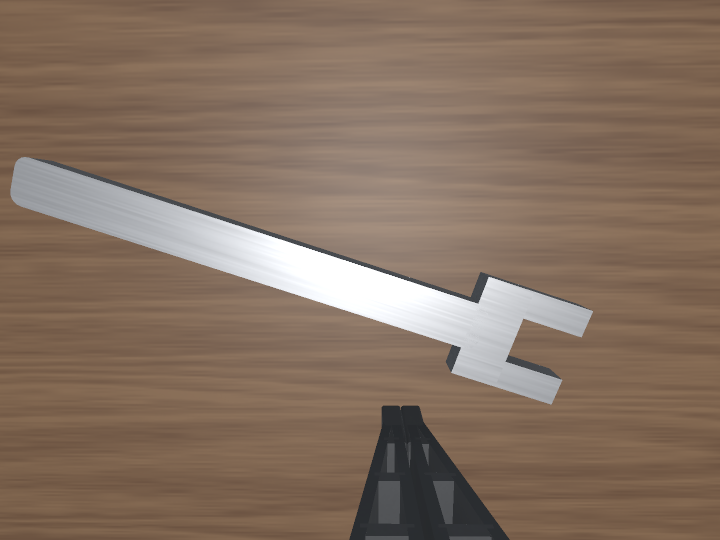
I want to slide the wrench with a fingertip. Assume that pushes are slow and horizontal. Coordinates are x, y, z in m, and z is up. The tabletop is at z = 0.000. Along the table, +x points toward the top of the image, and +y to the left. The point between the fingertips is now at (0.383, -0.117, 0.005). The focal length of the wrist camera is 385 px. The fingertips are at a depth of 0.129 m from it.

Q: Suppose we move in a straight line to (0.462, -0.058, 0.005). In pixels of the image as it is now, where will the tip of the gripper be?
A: (211, 189)

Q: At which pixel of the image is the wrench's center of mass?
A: (327, 276)

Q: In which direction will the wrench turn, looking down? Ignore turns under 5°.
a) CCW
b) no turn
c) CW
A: c

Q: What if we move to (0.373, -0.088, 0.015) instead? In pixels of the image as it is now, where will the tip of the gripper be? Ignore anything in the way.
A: (309, 476)
